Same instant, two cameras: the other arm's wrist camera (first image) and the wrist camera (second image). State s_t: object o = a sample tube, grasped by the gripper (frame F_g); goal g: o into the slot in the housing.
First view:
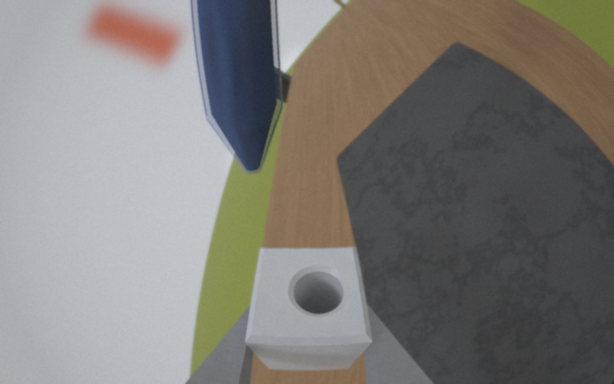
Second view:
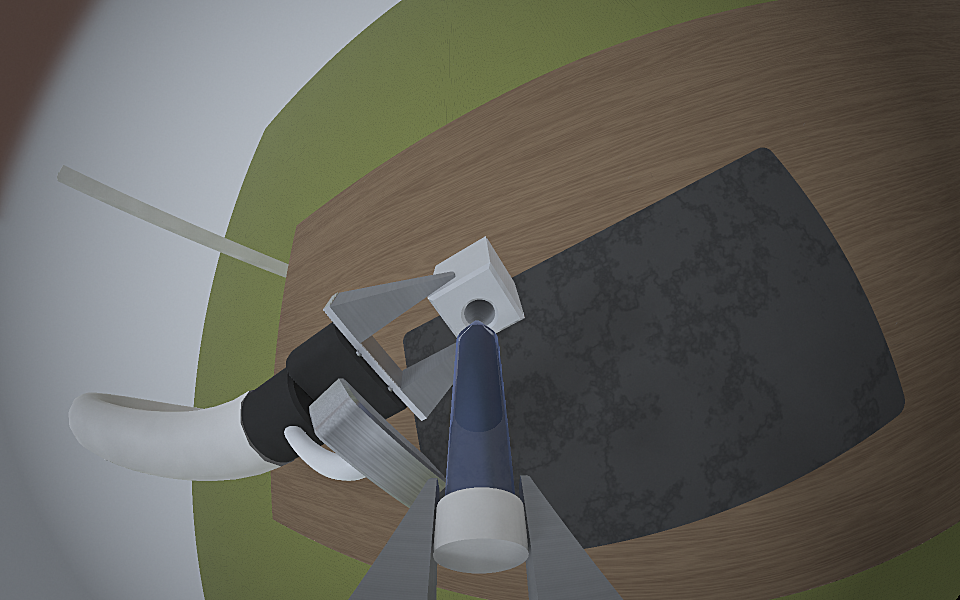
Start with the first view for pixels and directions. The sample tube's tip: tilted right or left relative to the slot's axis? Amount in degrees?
right, 1°

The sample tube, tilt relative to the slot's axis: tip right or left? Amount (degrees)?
right, 1°

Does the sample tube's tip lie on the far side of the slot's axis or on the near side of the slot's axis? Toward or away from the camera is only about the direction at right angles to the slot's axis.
far side

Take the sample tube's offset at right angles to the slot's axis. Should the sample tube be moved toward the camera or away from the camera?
toward the camera

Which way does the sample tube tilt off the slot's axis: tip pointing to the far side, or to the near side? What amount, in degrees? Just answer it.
0°

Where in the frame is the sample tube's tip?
[253, 169]

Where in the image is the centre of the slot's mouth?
[318, 289]

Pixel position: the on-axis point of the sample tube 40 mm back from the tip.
[234, 12]

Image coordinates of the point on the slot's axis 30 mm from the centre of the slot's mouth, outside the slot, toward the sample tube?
[321, 237]

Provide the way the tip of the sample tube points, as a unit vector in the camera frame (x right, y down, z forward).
[0.03, 0.81, 0.59]

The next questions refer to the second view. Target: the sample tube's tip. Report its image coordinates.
[477, 324]

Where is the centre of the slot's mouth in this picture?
[479, 315]

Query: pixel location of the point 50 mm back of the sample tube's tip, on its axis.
[478, 392]

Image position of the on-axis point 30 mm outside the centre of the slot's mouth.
[481, 340]

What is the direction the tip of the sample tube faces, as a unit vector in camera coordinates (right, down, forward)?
[0.00, -0.42, 0.91]

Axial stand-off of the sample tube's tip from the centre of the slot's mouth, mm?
47.9 mm

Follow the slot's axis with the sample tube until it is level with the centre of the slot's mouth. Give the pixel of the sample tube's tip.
[475, 285]

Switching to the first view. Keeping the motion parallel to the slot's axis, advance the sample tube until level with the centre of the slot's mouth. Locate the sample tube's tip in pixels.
[272, 271]
